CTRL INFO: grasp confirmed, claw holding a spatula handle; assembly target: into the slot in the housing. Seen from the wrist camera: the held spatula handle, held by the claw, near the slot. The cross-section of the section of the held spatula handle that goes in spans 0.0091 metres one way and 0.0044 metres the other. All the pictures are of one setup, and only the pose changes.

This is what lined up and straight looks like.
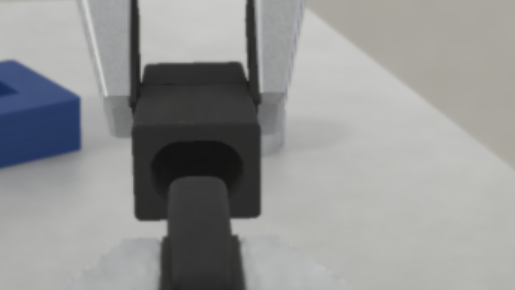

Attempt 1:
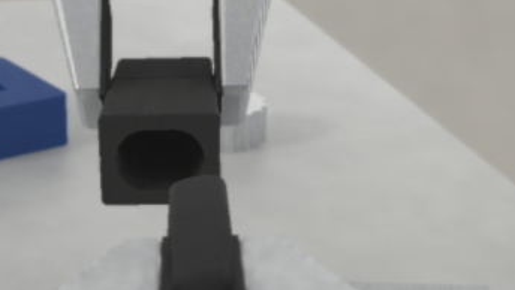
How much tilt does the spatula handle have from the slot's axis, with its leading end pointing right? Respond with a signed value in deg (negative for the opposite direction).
0
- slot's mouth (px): (159, 160)
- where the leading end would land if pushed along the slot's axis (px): (196, 154)
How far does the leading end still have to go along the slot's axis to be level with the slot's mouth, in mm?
Hard to tell from nearly end-on: probably 4 to 26 mm. A look from the side would help.

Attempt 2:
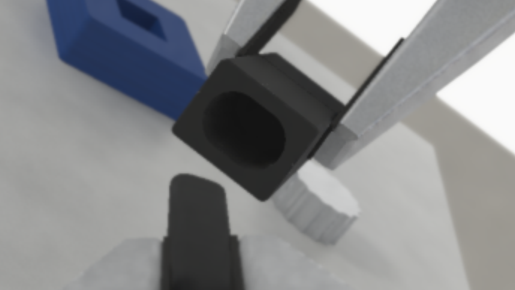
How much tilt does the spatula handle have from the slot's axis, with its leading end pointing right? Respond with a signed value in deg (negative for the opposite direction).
-12
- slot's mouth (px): (243, 130)
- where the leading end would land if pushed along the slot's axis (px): (219, 170)
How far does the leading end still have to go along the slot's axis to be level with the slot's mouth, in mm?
Hard to tell from nearly end-on: probably 4 to 26 mm. A look from the side would help.

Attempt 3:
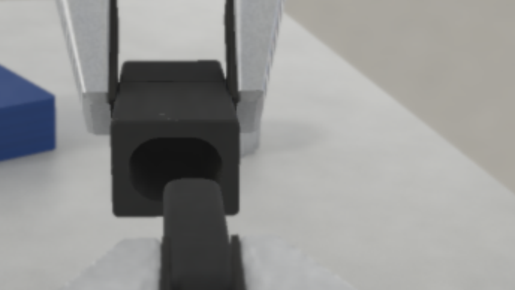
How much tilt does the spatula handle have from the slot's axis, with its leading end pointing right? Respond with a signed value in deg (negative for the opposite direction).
0
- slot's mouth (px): (175, 169)
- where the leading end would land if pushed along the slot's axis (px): (190, 175)
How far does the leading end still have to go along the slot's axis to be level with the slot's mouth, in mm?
Hard to tell from nearly end-on: probably 0 to 13 mm. A look from the side would help.

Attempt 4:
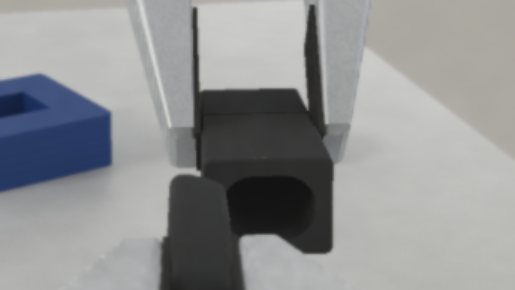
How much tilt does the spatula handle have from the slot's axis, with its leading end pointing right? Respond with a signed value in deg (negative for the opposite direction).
0
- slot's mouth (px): (268, 208)
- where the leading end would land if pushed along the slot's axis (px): (197, 179)
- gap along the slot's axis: 3.1 mm

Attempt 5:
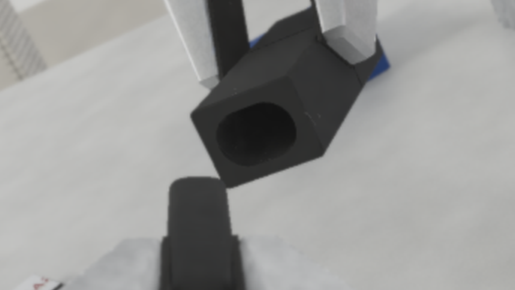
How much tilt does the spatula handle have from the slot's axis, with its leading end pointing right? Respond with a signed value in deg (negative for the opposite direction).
-18
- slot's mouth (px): (255, 134)
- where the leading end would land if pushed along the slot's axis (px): (248, 119)
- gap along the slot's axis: 30.3 mm

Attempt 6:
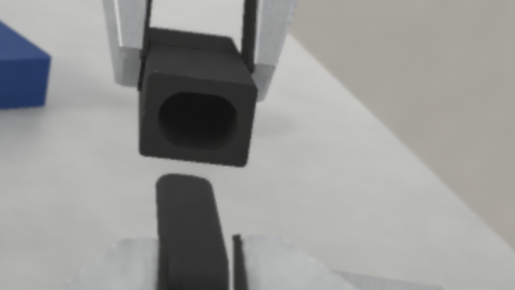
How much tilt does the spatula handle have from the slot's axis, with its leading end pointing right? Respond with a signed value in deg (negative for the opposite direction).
0
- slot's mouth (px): (198, 121)
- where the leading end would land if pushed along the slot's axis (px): (175, 126)
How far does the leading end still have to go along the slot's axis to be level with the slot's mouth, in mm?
Hard to tell from nearly end-on: probably 23 to 47 mm. A look from the side would help.

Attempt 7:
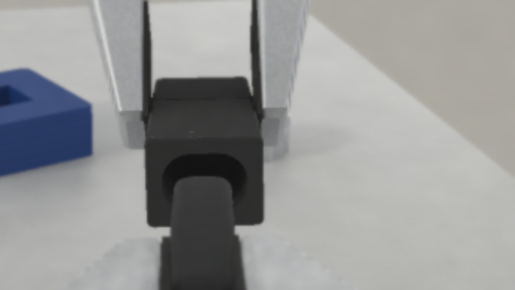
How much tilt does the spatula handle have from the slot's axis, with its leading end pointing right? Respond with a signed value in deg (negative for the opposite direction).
0
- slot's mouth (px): (204, 183)
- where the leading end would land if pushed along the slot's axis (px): (201, 150)
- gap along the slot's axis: 22.8 mm
